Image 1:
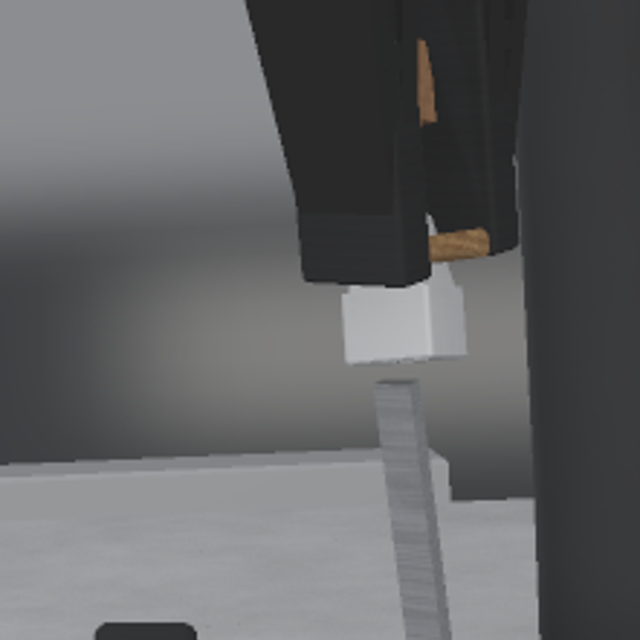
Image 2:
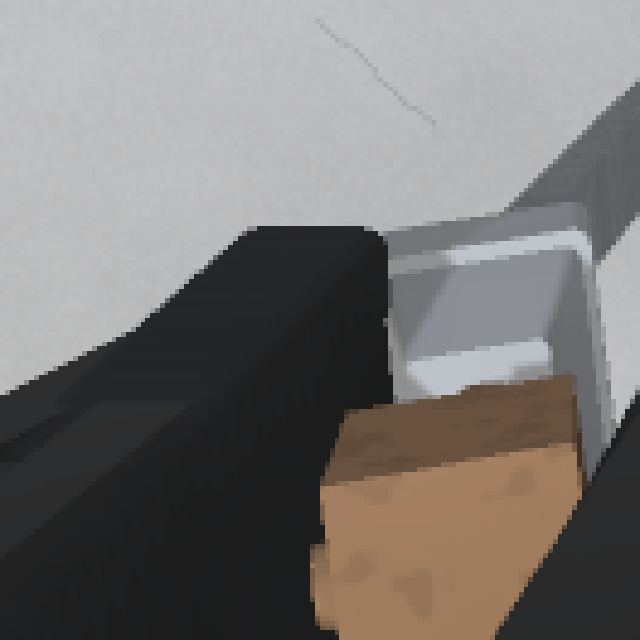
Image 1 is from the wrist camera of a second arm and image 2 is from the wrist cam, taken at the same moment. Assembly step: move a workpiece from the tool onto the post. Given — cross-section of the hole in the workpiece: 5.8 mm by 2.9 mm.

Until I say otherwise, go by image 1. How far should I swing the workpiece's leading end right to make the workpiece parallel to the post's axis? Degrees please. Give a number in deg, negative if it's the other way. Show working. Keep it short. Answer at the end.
Leading end at (406,361)
10 mm back along its center line: (400,281)
If it were straight, that would be at (396,282)
The difference has a component of 4.5 px right
At about 8.12 px/mm, that's 4.5 / 8.12 = 0.6 mm
Its rear end leans asin(0.6 / 10) = 3° that way, so its leading end points left
Answer: +3
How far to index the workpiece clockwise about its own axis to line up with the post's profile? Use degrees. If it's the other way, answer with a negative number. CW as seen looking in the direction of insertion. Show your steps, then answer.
Across its leading end, its midline runs from (363,365) to (451,357)
Matched to the post, that would run from (364,365) to (449,357)
So it's rolled about 3° counterclockwise
Answer: +3
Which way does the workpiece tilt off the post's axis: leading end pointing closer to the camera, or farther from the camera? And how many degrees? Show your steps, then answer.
If it were straight, the workpiece would be seen about 78° from end-on
It's seen about 92° from end-on
Its rear end leans 92 - 78 = 14° farther from the camera, so its leading end points closer to the camera
Answer: Closer, 14°
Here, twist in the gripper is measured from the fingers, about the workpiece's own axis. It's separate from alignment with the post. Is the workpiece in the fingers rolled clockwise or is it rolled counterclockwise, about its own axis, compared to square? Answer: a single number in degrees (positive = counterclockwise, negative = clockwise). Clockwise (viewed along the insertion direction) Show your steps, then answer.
Across its leading end, its midline runs from (363,365) to (451,357)
Square in the fingers, that would run from (366,365) to (447,357)
So it's rolled about 7° counterclockwise
Answer: +7
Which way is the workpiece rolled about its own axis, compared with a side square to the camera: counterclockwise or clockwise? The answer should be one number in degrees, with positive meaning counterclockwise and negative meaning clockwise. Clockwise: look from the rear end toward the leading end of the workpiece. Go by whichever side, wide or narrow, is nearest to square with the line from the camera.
-29
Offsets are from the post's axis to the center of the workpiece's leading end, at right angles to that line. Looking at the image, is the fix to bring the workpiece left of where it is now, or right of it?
The fix is to bring it left.
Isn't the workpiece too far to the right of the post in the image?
Yes
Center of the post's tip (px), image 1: (396,382)
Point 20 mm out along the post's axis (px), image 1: (376,224)
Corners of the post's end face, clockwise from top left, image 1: (372,384), (383,379), (419,380), (409,385)
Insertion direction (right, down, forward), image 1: [0.15, 0.98, 0.16]
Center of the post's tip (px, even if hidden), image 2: (501,295)
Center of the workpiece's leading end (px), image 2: (498,345)
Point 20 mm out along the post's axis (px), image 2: (369,443)
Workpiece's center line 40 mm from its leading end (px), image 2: (466,603)
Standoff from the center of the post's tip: 2.6 mm
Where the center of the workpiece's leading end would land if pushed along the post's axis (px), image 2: (513,328)
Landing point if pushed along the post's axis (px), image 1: (409,381)
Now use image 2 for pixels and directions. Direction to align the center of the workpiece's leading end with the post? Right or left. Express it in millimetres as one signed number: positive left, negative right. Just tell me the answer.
+0.5
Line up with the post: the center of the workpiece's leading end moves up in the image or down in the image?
Up
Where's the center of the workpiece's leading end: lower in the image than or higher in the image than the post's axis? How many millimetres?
Lower, 1.6 mm
